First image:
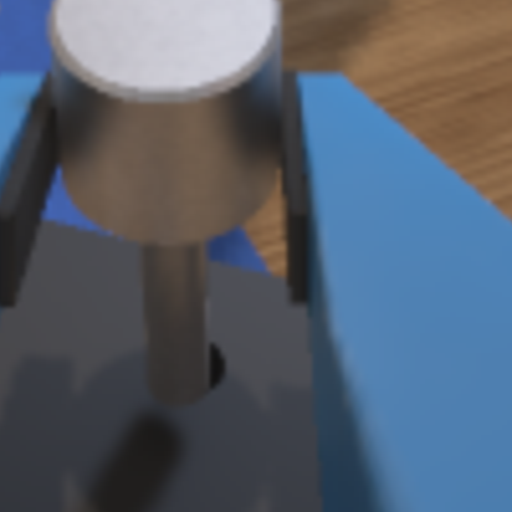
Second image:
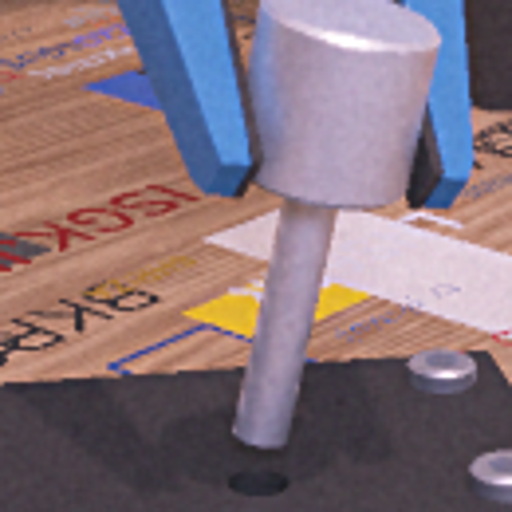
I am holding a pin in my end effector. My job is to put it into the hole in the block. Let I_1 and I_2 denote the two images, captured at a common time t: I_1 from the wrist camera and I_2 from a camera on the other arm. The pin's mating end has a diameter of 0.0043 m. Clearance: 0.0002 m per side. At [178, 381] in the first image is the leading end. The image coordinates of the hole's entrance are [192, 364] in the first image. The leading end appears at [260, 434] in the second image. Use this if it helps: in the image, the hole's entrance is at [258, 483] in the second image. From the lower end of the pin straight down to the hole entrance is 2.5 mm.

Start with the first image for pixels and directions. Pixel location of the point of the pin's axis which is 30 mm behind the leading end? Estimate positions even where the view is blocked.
[167, 70]
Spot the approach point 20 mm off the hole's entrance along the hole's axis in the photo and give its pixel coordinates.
[241, 187]
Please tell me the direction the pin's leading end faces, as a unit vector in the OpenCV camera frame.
[0.00, 0.75, 0.66]
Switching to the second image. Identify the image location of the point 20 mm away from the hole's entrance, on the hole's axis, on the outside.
[261, 240]
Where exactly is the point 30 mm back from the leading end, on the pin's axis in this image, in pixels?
[339, 74]
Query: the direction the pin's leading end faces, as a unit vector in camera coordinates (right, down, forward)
[-0.21, 0.93, 0.30]
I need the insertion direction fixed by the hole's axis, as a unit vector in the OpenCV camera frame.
[-0.03, 0.95, 0.32]
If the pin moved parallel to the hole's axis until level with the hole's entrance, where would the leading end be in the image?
[259, 463]
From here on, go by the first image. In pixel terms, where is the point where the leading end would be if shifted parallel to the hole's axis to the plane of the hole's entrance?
[173, 401]
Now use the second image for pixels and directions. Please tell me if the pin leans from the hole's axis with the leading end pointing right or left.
Left
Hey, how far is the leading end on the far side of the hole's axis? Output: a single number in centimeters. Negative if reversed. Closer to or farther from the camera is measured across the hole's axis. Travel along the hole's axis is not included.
0.3
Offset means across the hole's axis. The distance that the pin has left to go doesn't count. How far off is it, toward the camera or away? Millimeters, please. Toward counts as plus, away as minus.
-3 mm
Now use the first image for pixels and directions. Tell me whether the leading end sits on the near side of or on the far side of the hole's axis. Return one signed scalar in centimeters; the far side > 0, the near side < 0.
-0.3
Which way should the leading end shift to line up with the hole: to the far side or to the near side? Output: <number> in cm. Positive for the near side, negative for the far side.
-0.3
